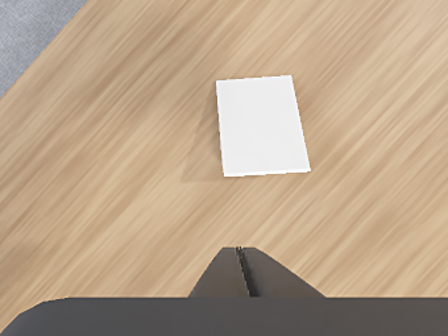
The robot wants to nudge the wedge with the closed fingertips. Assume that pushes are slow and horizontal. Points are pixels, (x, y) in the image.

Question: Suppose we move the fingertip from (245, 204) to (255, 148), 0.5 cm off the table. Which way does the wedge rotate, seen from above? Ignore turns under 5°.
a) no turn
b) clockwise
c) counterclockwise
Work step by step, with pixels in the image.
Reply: In the image, it goes mostly up.
The center of mass is at (259, 134).
The push's line passes through the center of mass.
Pushing up, through the center of mass, slides it with almost no turn.
Answer: a
